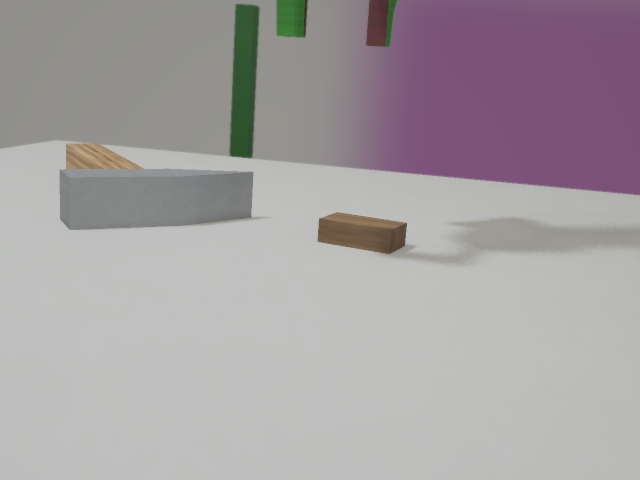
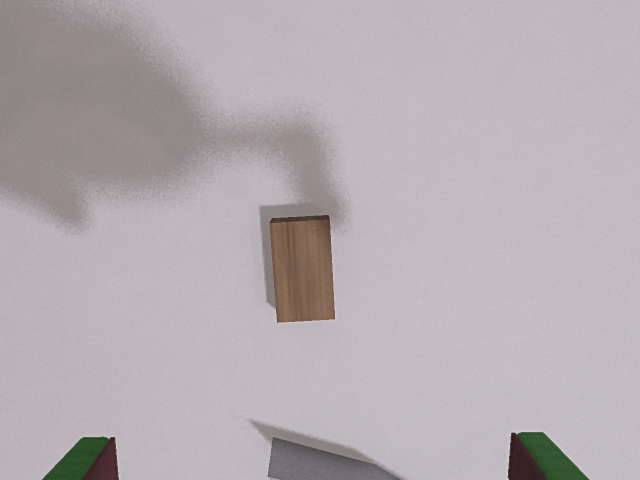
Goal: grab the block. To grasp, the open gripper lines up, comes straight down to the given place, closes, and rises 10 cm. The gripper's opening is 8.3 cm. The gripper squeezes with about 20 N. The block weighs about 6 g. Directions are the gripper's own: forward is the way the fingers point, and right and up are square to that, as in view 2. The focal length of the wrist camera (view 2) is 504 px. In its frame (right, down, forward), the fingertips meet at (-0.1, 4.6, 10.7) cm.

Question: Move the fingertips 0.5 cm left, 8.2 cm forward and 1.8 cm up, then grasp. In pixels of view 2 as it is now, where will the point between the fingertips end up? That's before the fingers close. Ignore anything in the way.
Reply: (298, 276)

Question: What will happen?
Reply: The fingers miss it, and close on air.
